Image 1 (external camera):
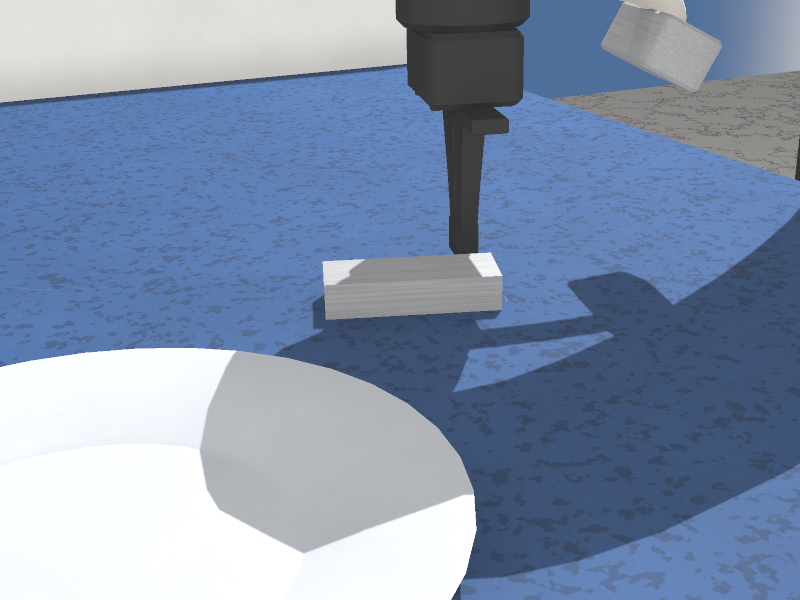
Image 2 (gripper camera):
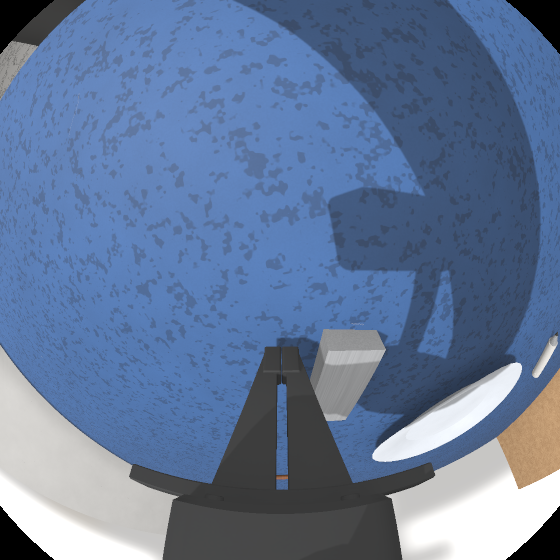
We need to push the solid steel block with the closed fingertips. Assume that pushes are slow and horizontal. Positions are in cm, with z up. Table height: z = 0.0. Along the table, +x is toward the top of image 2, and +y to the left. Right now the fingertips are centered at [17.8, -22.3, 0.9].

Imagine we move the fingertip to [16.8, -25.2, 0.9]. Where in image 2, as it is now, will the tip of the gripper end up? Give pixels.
[338, 364]

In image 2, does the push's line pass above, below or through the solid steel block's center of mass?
Above it

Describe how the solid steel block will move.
It slides, and turns clockwise by about 20° (seen from above).

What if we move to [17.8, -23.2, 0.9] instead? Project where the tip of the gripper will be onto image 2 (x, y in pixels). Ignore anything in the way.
[300, 353]
